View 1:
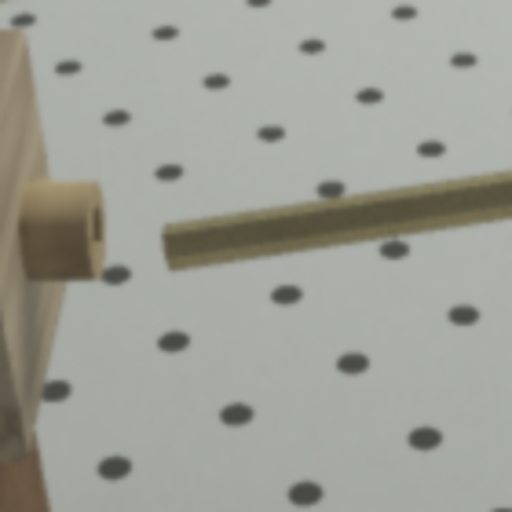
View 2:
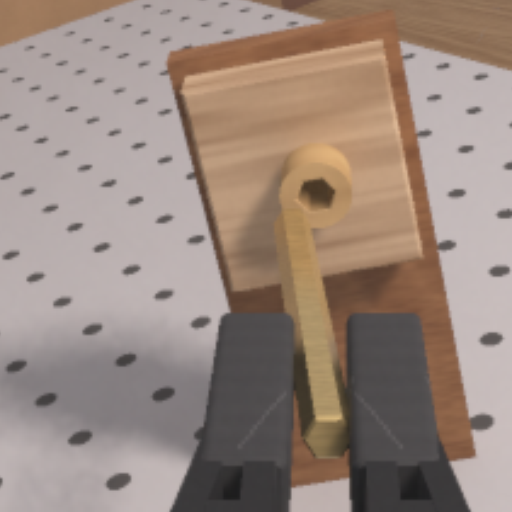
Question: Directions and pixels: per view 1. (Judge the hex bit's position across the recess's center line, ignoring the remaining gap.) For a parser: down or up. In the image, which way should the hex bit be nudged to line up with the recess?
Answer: up

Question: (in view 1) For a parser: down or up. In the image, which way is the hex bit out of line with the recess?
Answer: down

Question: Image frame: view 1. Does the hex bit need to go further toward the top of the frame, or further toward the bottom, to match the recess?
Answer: Further toward the top

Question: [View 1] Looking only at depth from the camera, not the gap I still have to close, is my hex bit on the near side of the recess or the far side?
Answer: It's on the near side.

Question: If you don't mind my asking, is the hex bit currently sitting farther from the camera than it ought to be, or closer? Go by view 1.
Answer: closer

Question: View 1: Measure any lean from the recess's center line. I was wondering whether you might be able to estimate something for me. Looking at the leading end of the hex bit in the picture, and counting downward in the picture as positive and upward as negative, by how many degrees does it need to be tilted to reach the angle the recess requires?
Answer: -7.8°
